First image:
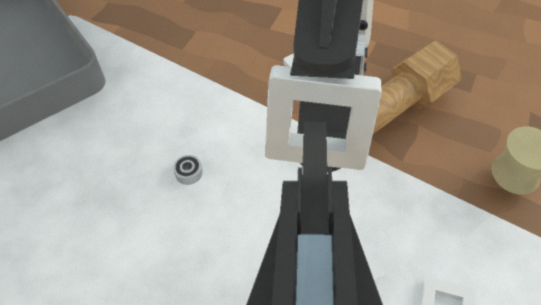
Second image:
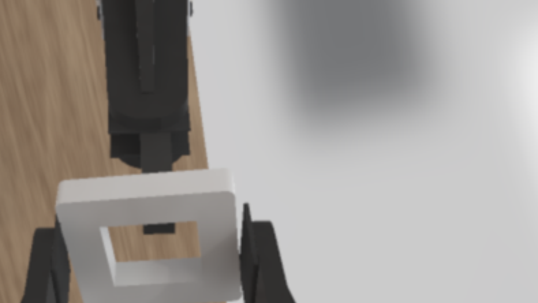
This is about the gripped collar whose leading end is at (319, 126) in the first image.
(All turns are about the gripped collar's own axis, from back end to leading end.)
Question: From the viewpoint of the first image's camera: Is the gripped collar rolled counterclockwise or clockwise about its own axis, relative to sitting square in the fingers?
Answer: clockwise

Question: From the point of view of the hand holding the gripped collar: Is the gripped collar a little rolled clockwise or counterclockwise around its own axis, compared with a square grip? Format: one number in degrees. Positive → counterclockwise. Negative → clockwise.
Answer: +5

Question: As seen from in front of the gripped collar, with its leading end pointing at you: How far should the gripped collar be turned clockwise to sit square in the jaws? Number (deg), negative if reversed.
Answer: -5

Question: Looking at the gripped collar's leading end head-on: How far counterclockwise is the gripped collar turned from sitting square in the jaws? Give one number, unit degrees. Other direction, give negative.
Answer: -5
